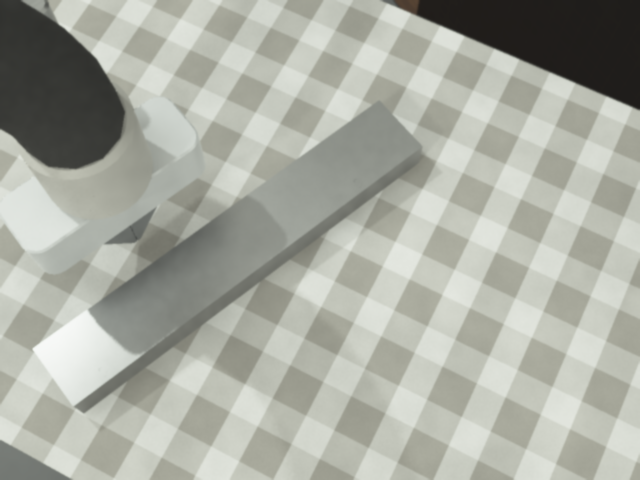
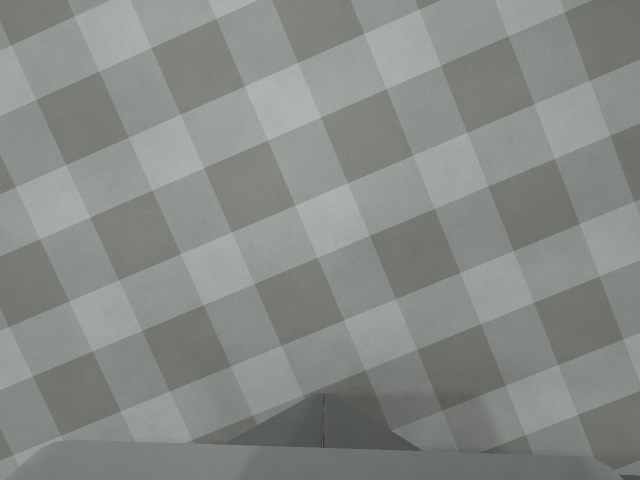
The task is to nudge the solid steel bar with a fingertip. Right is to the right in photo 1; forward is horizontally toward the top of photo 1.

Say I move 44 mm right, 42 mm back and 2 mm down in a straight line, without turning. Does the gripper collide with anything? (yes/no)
yes
